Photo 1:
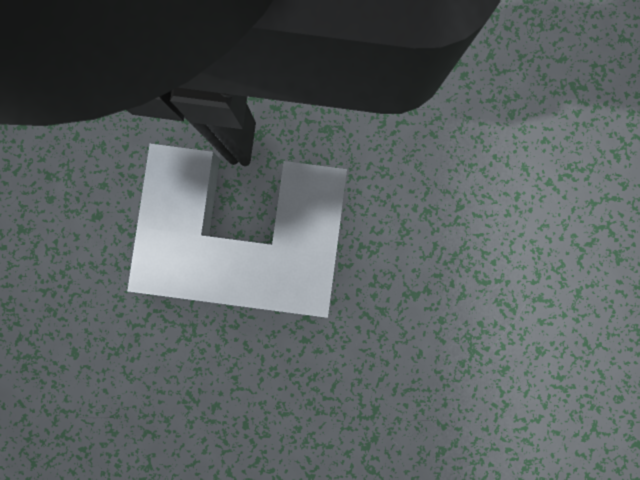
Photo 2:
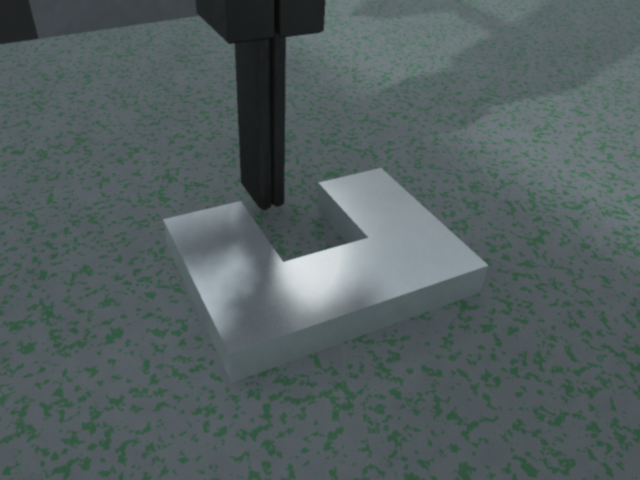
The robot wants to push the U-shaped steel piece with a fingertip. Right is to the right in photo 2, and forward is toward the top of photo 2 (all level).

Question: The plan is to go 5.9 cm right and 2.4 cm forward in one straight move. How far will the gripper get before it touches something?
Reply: About 1.6 cm
